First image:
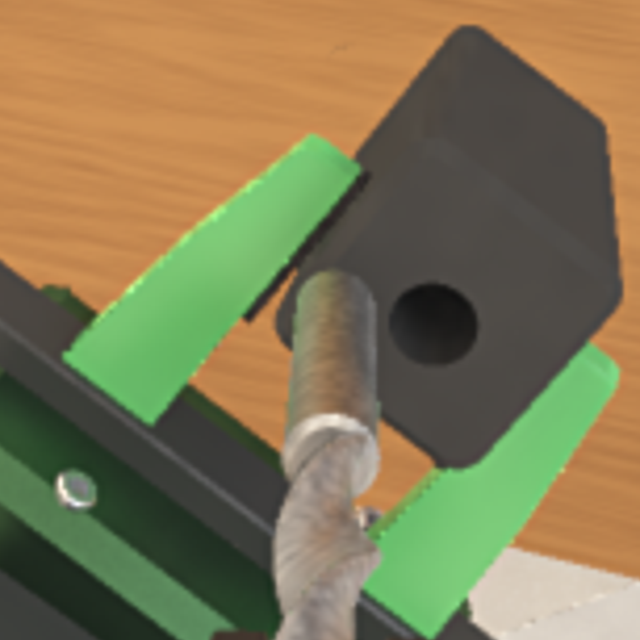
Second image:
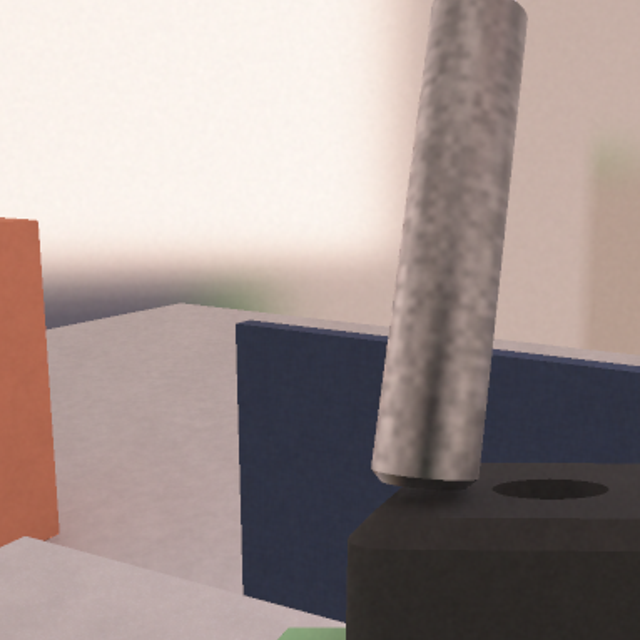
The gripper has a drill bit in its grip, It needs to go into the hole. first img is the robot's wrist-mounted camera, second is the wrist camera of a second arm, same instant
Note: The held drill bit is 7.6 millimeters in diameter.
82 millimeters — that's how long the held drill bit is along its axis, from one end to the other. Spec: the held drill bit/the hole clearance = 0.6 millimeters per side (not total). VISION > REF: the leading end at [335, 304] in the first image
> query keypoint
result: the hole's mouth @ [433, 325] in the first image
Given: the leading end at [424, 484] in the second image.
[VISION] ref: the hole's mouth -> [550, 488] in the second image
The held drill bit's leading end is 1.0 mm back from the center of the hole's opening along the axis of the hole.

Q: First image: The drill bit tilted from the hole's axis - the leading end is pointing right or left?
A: Left

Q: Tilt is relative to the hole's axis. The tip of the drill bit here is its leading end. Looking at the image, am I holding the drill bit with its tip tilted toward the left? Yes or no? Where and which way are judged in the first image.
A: Yes

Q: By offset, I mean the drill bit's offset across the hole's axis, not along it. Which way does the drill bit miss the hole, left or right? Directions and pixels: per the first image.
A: left
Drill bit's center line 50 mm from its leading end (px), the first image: [328, 543]
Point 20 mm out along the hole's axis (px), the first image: [415, 403]
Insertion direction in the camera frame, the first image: [0.19, -0.25, 0.95]
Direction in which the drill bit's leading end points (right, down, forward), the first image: [0.07, -0.26, 0.96]
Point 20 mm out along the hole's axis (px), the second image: [548, 228]
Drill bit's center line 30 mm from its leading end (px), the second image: [471, 87]
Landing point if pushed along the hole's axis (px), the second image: [423, 498]
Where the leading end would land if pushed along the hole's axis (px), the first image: [336, 301]

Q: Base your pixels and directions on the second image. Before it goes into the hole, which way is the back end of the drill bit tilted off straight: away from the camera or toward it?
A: The back end is tilted 4° away from the camera.
